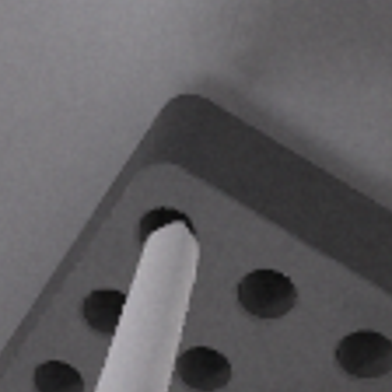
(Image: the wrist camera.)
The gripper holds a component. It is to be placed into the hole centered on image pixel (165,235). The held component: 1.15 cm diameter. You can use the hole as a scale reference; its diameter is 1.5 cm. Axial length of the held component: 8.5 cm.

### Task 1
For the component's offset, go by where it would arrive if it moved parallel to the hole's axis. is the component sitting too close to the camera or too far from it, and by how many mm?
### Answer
too close to the camera, 18 mm
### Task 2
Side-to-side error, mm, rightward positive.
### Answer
2 mm
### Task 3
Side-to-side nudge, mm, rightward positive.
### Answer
-2 mm
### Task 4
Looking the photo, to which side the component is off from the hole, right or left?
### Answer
Right
